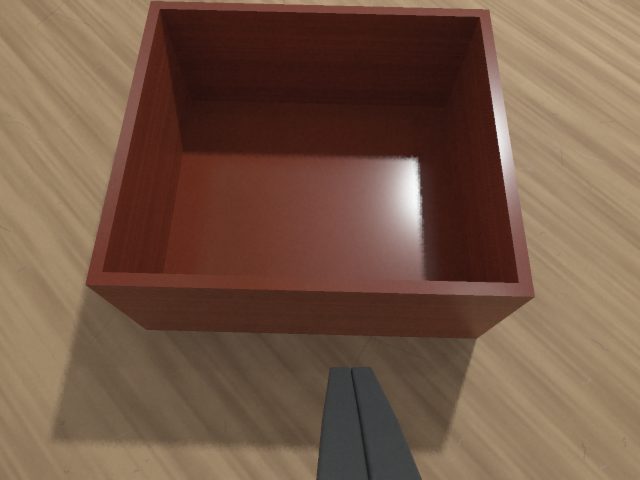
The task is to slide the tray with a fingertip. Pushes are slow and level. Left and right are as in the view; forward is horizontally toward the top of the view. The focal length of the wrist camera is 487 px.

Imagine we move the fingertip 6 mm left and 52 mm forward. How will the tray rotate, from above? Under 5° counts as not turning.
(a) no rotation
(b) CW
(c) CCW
a

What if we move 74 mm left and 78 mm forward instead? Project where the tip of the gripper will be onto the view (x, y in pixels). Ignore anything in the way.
(134, 155)
